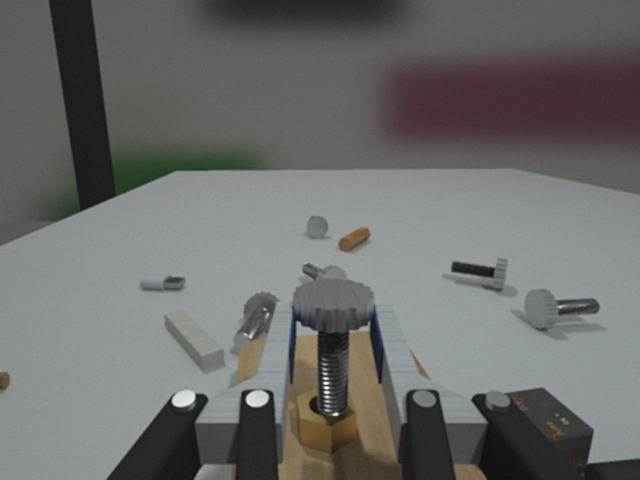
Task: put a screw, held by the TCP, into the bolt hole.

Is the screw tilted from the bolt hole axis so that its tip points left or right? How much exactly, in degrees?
0°

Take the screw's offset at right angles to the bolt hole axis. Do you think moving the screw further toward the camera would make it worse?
Yes

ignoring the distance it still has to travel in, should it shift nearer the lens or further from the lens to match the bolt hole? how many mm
further from the lens, 1.2 mm

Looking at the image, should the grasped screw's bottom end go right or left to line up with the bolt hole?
Left

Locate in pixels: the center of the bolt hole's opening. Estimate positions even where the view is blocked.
(325, 404)

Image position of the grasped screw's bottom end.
(332, 406)

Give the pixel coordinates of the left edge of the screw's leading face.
(317, 406)

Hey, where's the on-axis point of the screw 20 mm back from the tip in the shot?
(333, 350)

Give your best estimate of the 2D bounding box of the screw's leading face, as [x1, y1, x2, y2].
[317, 397, 347, 416]

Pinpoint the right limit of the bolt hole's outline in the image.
(342, 404)

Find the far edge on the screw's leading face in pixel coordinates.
(332, 397)

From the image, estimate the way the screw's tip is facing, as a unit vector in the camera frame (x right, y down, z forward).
[0.00, 0.96, 0.26]

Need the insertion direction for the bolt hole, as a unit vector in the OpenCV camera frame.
[0.00, 0.96, 0.26]

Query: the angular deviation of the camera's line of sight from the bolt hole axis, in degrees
53

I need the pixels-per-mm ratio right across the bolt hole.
3.1

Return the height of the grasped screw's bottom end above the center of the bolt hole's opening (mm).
0.2

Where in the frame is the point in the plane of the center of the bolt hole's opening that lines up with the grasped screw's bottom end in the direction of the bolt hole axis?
(332, 406)

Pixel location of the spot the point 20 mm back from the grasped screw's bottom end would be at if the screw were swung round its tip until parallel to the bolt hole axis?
(333, 350)

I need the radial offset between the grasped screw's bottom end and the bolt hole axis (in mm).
2.5
